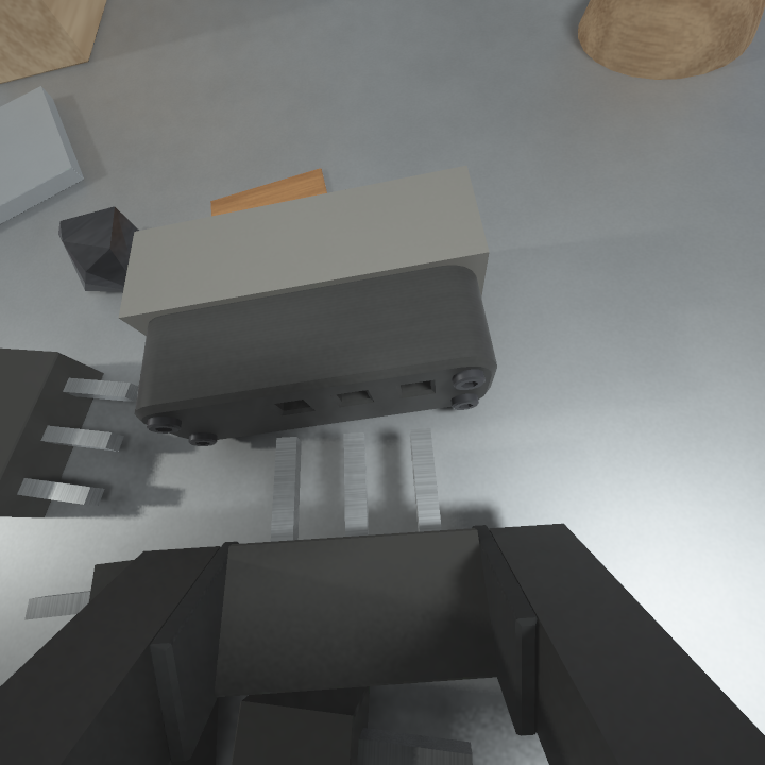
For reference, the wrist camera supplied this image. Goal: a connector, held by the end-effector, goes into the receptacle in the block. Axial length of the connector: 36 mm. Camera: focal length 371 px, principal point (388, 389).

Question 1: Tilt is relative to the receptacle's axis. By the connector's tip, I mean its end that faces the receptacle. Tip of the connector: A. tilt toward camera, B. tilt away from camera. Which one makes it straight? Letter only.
A
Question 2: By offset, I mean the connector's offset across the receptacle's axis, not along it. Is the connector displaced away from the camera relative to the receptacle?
Yes
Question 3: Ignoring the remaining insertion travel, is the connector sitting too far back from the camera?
Yes.
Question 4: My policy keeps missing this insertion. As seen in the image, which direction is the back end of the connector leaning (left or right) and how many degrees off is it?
Left, 2.6 degrees
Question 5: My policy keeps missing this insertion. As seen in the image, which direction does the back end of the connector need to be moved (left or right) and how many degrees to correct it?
Right, 2.6 degrees
